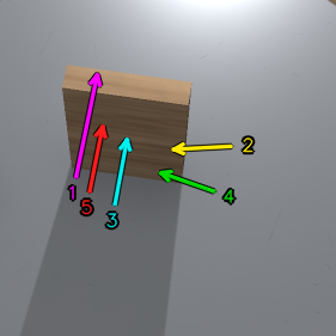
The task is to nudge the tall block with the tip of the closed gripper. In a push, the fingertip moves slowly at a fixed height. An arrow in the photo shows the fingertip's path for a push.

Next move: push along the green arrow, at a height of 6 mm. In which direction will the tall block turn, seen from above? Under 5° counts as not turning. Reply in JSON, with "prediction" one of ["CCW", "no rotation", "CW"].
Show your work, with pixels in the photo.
The push goes from [213, 191] to [160, 172].
In the photo, it goes mostly left.
The center of mass is at [127, 127]. Projected to the push's height, it's at [128, 161].
The push's line passes through the center of mass.
Pushing left, through the center of mass, slides it with almost no turn.
Answer: {"prediction": "no rotation"}
